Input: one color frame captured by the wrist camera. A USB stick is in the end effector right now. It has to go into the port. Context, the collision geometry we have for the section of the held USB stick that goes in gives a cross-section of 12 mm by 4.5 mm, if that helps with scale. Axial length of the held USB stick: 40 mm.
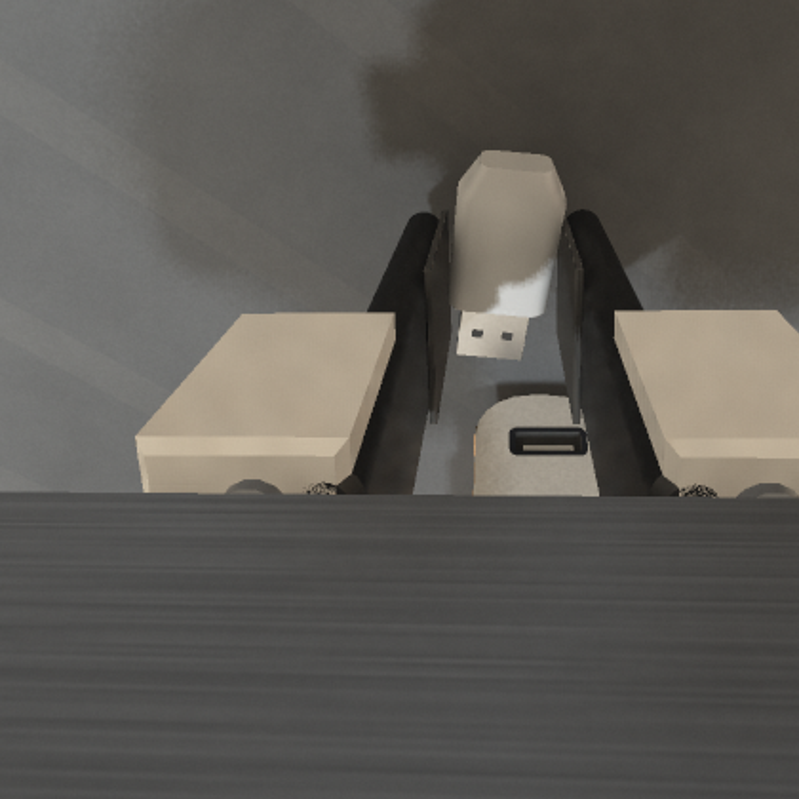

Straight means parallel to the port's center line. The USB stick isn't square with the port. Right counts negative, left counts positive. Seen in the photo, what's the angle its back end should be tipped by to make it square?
7°

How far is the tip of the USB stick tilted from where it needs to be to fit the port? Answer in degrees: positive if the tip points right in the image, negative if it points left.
-7°

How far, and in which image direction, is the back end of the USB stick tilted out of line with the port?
7° to the right

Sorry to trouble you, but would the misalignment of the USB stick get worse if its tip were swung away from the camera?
Yes

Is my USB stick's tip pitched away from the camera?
Yes.

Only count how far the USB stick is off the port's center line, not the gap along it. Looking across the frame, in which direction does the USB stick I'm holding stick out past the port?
To the left.

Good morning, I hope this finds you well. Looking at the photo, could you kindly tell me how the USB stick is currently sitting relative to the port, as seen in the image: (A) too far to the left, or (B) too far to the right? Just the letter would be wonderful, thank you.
A

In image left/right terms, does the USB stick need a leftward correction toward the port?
No

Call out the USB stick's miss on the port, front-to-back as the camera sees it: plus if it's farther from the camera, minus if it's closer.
+3.0 mm
